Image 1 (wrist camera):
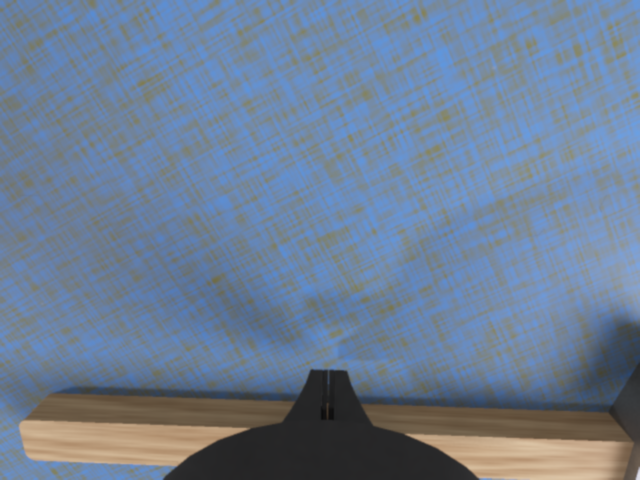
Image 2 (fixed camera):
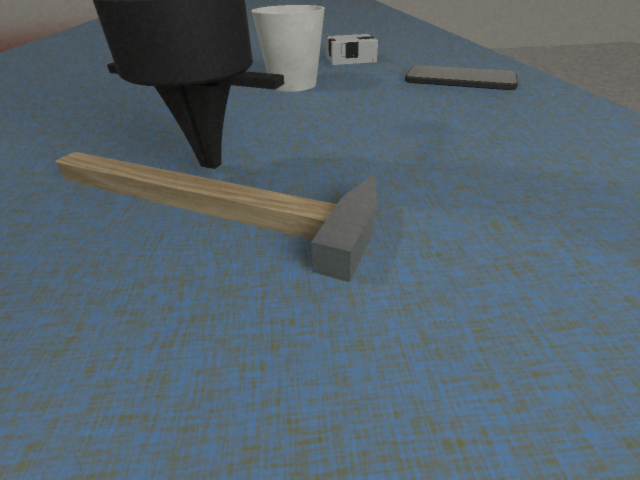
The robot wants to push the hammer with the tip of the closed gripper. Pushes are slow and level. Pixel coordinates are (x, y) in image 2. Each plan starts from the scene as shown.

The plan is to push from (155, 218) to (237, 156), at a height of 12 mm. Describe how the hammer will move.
It slides, and turns clockwise by about 35° (seen from above).

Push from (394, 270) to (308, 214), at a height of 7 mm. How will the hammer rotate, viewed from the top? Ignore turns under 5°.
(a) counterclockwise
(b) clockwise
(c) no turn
c

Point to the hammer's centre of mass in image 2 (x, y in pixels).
(321, 220)
